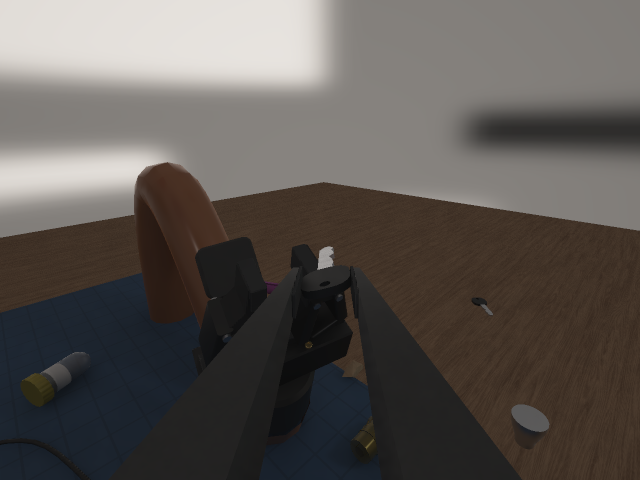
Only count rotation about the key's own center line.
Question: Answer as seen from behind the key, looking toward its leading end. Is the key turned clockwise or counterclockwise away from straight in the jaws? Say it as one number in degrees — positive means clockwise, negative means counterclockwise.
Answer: -15

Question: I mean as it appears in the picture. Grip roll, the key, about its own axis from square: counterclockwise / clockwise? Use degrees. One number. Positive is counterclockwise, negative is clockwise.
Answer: 15

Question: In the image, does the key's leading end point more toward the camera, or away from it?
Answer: Away

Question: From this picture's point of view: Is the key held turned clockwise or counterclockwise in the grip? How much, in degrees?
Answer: Counterclockwise, 15°
